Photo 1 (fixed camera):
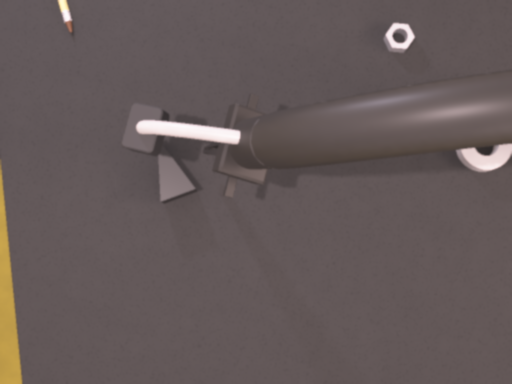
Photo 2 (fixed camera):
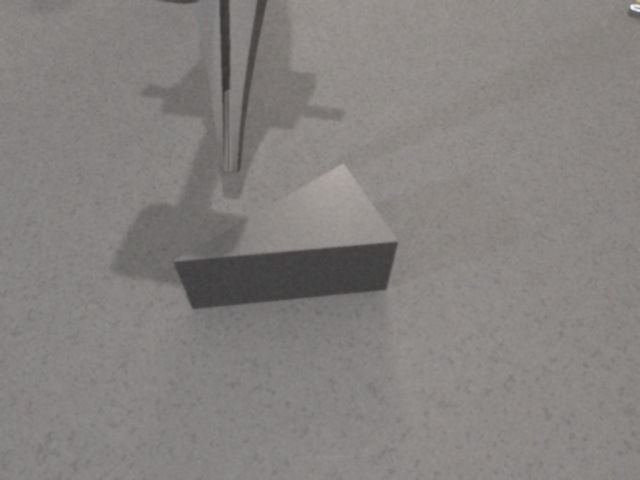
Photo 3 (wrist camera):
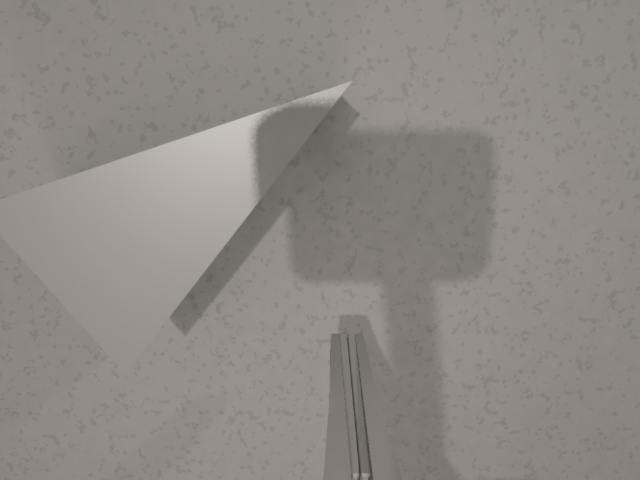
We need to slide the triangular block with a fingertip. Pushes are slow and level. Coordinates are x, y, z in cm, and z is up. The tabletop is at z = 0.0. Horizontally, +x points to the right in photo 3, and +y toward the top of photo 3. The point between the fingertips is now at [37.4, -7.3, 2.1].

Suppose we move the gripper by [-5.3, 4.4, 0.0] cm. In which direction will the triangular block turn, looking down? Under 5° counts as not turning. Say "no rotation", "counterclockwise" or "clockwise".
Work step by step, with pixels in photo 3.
The push goes from [346, 338] to [114, 160].
In photo 3, it goes mostly left.
The center of mass is at [170, 213]. Projected to the push's height, it's at [164, 217].
The push's line passes above the center of mass.
Pushing left, above the center of mass, turns it counterclockwise.
Answer: counterclockwise

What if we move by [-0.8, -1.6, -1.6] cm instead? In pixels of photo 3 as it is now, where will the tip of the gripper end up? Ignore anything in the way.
[314, 363]
